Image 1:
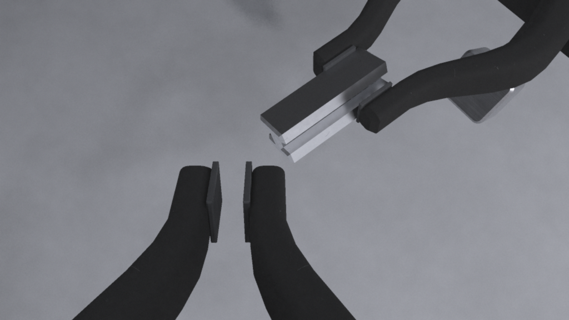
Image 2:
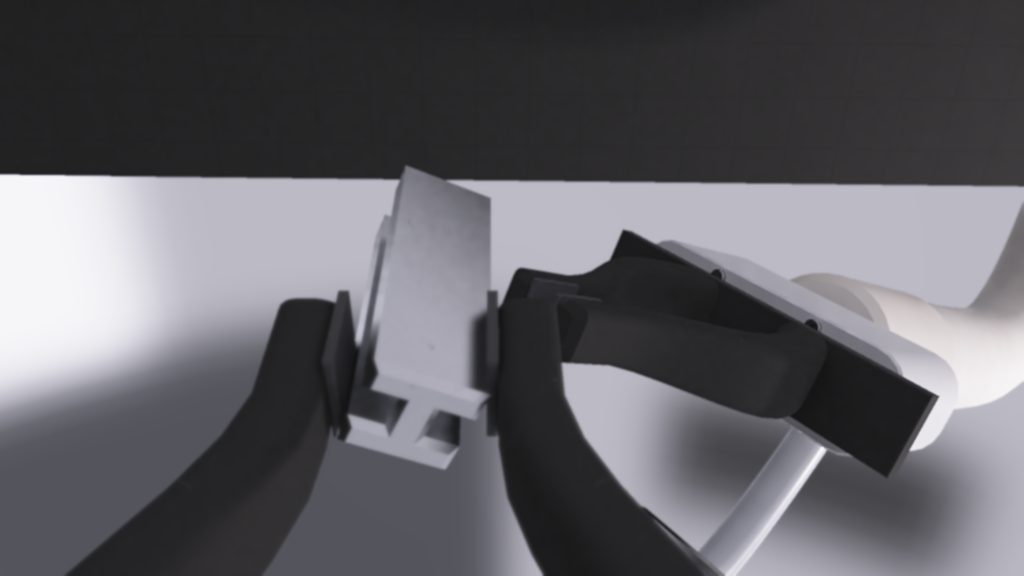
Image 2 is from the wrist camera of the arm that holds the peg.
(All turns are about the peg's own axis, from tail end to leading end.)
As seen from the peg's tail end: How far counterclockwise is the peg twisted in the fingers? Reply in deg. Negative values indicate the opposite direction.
-24

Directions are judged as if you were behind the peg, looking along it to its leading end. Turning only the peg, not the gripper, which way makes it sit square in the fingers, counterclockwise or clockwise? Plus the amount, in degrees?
Counterclockwise, 24°

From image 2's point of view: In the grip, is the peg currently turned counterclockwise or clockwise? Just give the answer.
Clockwise
